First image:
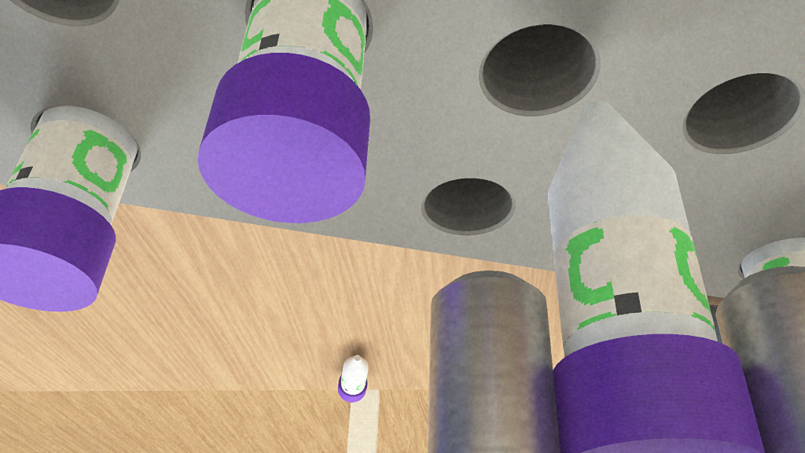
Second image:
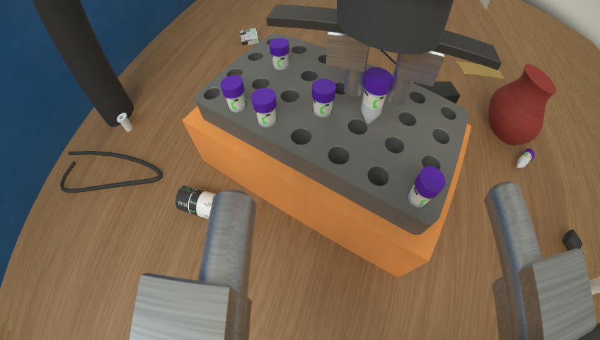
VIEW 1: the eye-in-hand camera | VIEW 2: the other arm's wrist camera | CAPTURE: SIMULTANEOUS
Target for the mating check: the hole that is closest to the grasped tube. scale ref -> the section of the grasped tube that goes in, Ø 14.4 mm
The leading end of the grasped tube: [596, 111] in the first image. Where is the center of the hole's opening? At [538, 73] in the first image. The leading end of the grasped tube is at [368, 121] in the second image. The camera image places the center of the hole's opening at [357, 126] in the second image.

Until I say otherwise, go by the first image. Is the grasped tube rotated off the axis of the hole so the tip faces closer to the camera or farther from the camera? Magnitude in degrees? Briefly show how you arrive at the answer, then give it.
Tip at [596, 111]
30 mm back along its center line: [634, 324]
If it were straight, that would be at [639, 322]
The difference has a component of 1.9 px farther from the camera
At about 4.52 px/mm, that's 1.9 / 4.52 = 0.4 mm
Its rear end leans asin(0.4 / 30) = 1° that way, so its tip points closer to the camera
Final answer: closer, 1°
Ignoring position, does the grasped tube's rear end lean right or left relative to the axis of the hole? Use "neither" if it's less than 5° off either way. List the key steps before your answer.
Tip at [596, 111]
30 mm back along its center line: [634, 324]
If it were straight, that would be at [639, 322]
The difference has a component of 5.8 px left
At about 10.43 px/mm, that's 5.8 / 10.43 = 0.6 mm
Its rear end leans asin(0.6 / 30) = 1° that way, so its tip points right
Final answer: neither
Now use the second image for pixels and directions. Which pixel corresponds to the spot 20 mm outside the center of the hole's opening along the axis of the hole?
[362, 107]
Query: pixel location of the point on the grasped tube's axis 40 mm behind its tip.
[377, 80]
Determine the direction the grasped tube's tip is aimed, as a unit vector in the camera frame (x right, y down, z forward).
[0.06, 0.51, 0.86]
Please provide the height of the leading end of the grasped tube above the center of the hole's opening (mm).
7.4 mm
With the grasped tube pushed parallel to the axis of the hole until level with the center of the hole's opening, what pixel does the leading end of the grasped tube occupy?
[366, 128]
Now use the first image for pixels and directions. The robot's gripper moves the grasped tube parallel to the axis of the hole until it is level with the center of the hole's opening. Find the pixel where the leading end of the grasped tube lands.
[588, 72]
